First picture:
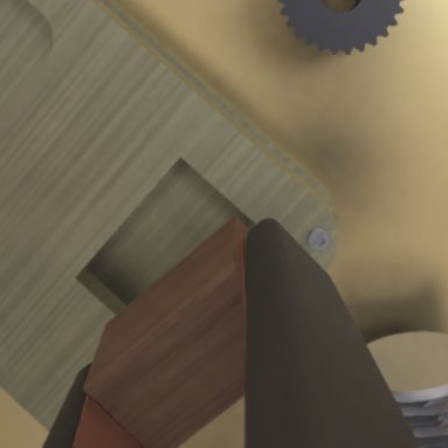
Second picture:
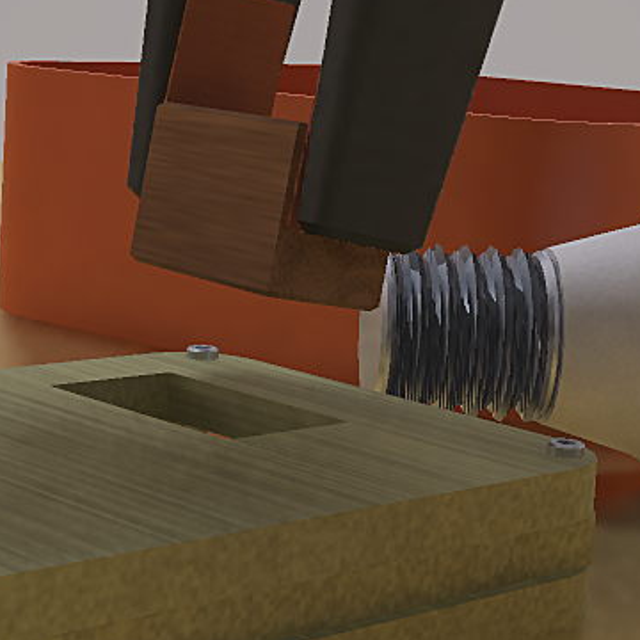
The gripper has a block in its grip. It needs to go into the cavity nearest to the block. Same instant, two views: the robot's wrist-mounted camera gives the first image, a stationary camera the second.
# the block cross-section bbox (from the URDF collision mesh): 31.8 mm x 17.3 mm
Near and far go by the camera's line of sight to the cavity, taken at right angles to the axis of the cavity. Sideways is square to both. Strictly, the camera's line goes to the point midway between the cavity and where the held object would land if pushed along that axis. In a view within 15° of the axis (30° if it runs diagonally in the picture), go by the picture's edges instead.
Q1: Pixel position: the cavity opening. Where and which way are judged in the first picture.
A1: [162, 251]

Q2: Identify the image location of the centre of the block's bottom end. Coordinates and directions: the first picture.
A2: [202, 301]

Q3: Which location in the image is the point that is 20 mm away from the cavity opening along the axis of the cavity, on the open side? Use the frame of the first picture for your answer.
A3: [138, 287]

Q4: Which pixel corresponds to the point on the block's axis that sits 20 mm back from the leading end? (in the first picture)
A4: [194, 365]

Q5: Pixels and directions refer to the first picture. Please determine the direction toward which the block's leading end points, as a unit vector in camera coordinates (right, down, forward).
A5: [0.05, -0.22, 0.97]

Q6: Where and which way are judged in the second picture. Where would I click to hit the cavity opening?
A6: [196, 403]

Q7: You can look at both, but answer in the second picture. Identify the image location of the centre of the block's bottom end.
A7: [249, 285]

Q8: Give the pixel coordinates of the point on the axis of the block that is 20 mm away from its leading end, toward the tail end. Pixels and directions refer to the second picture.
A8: [278, 131]

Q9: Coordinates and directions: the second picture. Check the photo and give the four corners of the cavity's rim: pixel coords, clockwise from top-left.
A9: [48, 385], [170, 372], [350, 422], [226, 440]

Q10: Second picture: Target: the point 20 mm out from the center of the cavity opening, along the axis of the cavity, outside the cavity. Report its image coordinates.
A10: [204, 243]

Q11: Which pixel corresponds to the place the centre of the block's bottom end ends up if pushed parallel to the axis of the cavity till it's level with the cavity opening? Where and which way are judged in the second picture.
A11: [243, 390]

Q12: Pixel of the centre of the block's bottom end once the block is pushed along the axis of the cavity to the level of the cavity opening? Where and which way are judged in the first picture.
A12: [213, 275]

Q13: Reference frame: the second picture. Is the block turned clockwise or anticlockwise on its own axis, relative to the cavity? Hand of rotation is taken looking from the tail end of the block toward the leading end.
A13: clockwise

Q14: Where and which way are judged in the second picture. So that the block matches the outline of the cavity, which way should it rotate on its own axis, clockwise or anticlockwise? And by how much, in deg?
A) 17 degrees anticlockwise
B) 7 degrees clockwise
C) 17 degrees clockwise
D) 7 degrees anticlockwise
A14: D

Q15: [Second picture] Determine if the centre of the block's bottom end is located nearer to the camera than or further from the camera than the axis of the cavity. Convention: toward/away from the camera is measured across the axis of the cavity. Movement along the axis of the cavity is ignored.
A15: further

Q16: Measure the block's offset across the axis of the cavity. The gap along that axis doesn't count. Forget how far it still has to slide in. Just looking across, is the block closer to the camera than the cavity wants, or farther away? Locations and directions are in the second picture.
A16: farther away

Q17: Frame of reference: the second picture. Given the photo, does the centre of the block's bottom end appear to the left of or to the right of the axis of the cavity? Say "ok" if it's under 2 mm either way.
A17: right

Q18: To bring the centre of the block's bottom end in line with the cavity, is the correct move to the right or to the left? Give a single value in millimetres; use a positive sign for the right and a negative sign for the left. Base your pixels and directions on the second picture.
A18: -5.9

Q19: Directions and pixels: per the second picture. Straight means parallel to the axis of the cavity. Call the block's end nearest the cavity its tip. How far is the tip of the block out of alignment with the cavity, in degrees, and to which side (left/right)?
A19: 7 degrees, left

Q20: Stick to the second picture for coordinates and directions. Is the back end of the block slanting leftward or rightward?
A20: It slants rightward.

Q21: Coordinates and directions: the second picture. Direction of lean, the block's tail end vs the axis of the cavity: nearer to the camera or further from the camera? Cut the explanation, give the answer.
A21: further

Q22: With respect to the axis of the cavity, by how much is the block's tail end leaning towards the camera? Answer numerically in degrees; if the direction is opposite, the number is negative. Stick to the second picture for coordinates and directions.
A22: -5

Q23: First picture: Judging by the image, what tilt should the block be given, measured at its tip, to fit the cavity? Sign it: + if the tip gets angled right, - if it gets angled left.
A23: 9°

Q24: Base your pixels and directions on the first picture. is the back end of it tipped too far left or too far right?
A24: right
